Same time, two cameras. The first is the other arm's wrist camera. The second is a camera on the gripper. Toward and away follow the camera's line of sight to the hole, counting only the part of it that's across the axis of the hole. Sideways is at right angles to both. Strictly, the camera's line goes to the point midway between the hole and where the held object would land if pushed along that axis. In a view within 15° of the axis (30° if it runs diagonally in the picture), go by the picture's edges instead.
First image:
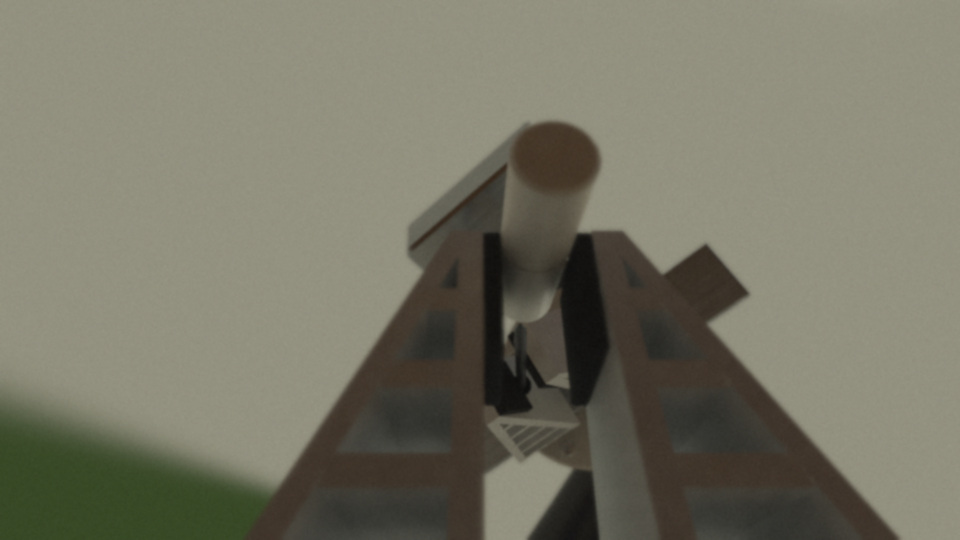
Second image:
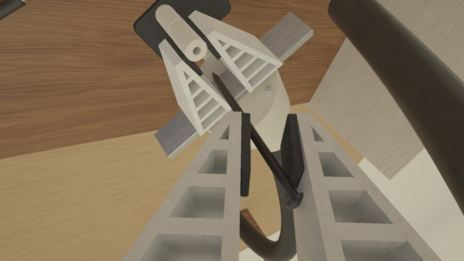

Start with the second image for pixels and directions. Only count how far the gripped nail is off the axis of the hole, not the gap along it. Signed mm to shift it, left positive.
-0.9 mm
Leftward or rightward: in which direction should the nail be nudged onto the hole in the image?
Rightward
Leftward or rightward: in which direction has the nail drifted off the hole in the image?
Leftward
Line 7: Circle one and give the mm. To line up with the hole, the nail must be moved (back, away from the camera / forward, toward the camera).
Back, away from the camera, 0.8 mm
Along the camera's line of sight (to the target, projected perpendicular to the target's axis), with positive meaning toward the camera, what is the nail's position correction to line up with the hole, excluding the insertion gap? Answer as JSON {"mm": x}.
{"mm": -0.8}
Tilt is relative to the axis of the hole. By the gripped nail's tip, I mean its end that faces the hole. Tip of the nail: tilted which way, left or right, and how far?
4.9° to the right
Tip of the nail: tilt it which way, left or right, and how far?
4.9° to the left
